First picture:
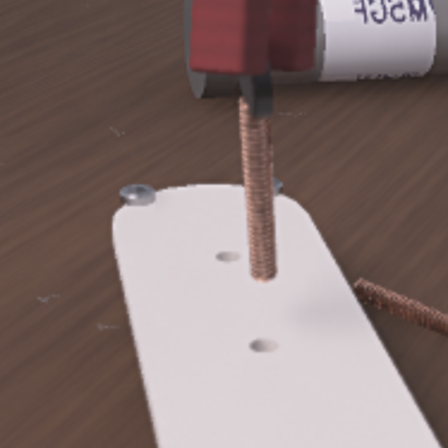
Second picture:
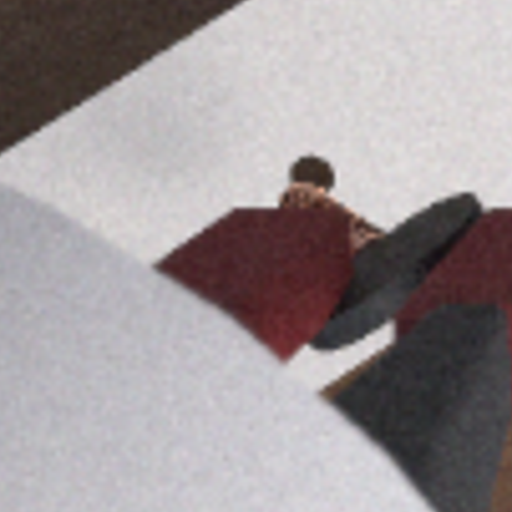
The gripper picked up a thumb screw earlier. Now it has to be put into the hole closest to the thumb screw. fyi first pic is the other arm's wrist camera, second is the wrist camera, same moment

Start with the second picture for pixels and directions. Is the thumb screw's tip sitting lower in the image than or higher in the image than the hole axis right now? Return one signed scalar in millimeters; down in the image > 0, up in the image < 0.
0.0

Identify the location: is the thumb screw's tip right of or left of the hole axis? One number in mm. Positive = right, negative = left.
+0.1

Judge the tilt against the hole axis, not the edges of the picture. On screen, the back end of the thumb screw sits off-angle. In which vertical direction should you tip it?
Down
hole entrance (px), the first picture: (264, 345)
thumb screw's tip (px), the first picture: (264, 274)
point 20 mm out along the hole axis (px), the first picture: (265, 219)
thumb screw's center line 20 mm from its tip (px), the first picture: (257, 161)
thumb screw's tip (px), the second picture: (300, 203)
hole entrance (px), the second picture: (311, 178)
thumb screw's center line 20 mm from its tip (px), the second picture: (349, 238)
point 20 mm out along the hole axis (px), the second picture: (290, 224)
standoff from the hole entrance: 11.5 mm
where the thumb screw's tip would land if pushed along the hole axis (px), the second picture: (311, 178)
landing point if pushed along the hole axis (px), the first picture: (263, 345)

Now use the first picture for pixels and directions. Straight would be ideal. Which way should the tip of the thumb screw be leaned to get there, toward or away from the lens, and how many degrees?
Toward the lens, 16°

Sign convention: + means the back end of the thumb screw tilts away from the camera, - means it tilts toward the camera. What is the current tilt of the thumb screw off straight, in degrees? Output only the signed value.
-16
